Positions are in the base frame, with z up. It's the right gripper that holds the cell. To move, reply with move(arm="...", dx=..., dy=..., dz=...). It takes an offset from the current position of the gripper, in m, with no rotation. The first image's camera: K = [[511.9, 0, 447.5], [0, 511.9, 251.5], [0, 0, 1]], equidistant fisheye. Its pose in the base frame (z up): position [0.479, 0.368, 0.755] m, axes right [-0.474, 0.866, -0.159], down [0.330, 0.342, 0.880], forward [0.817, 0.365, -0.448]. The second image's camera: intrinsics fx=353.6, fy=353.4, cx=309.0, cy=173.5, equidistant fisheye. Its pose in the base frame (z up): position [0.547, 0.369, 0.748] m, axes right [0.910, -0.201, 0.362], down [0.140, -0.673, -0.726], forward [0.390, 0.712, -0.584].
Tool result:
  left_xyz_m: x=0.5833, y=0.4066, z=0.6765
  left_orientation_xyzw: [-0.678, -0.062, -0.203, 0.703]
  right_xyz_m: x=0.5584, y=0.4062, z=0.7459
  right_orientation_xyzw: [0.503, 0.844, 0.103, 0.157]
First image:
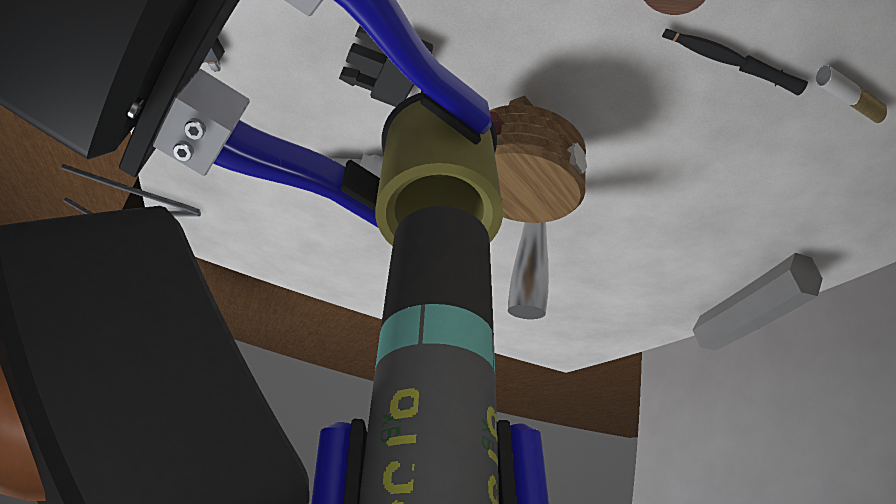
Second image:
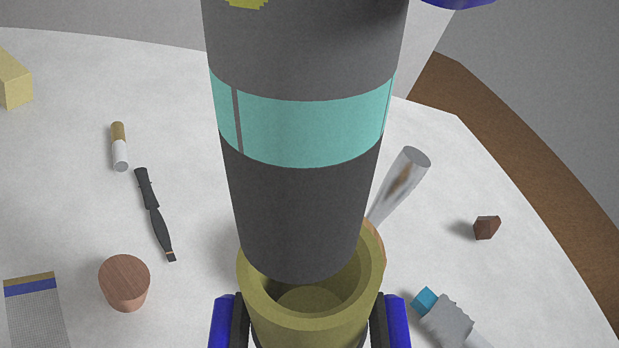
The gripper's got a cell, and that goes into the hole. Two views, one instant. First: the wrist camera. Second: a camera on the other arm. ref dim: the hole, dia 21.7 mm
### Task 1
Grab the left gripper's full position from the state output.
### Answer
x=0.5833, y=0.4066, z=0.6765
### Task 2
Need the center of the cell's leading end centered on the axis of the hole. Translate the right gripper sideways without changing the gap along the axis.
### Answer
move(arm="right", dx=0.0021, dy=0.0007, dz=0.0008)
